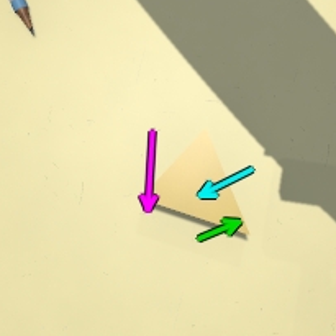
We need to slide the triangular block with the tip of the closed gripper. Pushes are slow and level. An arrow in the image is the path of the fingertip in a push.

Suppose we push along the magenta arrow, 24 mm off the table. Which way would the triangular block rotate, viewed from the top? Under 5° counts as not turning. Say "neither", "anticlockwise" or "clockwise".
anticlockwise
